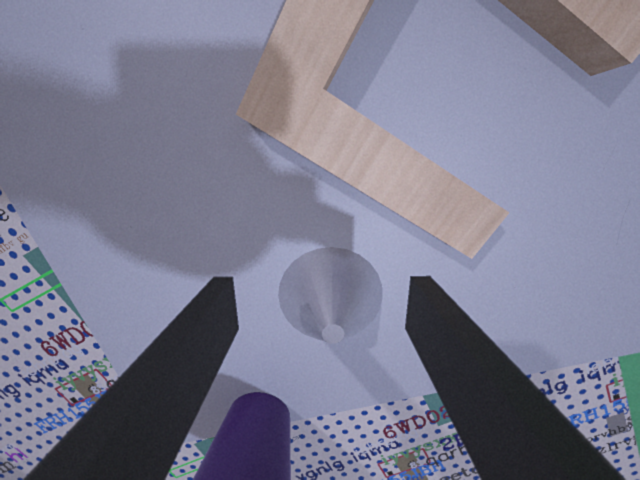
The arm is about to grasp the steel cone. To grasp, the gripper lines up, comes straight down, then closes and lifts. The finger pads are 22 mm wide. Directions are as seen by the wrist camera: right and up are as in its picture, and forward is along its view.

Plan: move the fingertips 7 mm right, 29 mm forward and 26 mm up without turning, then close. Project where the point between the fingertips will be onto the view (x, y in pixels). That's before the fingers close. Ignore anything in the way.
(335, 233)

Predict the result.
The fingers miss it, and close on air.

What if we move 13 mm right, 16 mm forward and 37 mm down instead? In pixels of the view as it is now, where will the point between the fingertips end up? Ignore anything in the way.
(350, 378)

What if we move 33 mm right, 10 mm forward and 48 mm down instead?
(402, 413)

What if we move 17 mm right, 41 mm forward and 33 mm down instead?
(352, 346)

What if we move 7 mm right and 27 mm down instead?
(341, 374)

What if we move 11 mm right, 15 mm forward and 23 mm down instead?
(345, 346)

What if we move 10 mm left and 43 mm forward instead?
(302, 282)

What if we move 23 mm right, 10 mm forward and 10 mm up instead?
(376, 271)

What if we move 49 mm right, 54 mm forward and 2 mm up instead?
(405, 276)
